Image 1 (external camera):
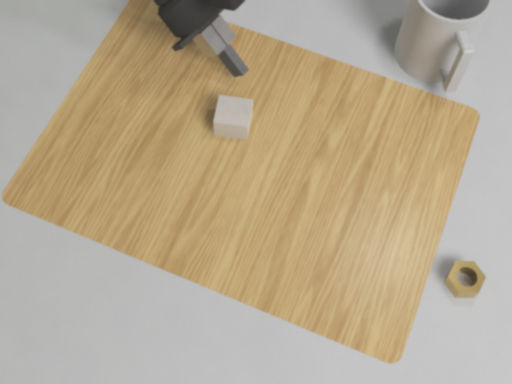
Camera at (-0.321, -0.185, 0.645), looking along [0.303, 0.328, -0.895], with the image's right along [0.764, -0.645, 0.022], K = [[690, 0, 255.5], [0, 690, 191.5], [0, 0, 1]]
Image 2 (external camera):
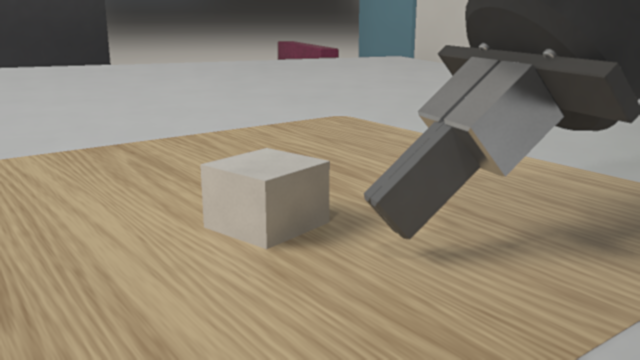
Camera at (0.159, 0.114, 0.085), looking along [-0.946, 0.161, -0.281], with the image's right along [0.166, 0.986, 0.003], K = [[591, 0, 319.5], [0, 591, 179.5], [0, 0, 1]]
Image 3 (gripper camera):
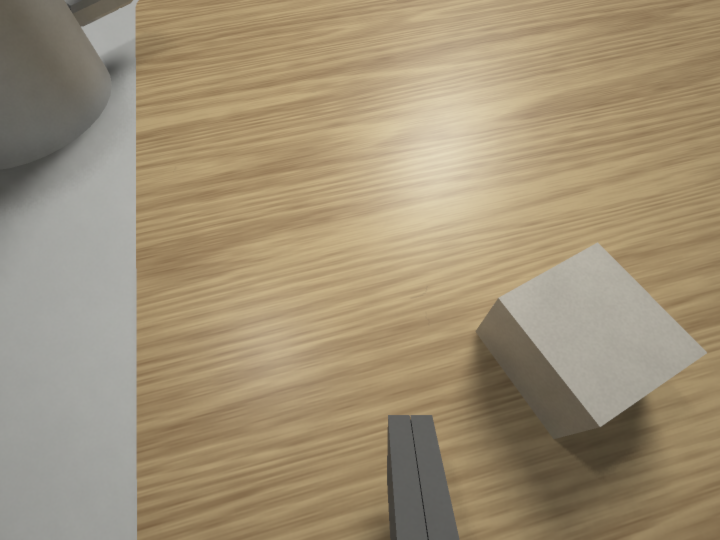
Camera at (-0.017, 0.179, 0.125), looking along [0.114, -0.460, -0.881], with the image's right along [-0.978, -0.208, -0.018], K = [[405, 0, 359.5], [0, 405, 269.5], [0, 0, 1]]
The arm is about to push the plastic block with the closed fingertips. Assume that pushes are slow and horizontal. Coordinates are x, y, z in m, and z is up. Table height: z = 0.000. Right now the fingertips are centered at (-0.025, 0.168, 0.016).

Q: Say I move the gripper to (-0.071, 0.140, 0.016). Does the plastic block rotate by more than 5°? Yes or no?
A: Yes
